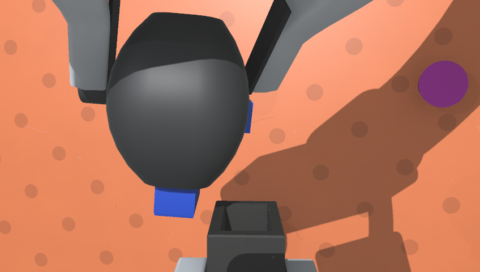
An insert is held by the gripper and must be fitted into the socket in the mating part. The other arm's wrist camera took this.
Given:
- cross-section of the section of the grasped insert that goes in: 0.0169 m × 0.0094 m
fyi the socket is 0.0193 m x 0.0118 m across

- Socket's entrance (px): (246, 215)
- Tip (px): (178, 205)
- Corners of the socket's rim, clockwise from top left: (225, 203), (267, 203), (271, 231), (220, 230)
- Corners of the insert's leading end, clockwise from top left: (166, 194), (198, 197), (192, 218), (154, 215)
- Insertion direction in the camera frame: [0.00, 0.99, 0.14]
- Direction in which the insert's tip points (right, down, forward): [-0.08, 0.99, 0.14]
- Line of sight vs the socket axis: 70°
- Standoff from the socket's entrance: 2 mm
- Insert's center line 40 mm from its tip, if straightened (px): (175, 45)
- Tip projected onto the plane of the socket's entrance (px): (178, 213)

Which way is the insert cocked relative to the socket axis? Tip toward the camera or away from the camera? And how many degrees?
Away, 1°

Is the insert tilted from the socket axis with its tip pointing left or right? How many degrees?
Left, 5°

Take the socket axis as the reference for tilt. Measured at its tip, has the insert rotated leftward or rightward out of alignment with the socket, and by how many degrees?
Leftward, 5°

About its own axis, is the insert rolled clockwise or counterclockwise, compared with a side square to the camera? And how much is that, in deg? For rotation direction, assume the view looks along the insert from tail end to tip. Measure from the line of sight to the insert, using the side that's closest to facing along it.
Clockwise, 7°

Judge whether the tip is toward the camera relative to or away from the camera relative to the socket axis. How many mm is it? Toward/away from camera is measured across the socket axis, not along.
Away, 3 mm

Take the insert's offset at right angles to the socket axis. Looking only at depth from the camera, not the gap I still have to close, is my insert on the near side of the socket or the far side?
It's on the far side.

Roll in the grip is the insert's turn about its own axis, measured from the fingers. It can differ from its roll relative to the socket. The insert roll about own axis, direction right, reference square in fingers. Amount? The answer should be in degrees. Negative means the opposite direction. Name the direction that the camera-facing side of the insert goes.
-23
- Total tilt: 5°
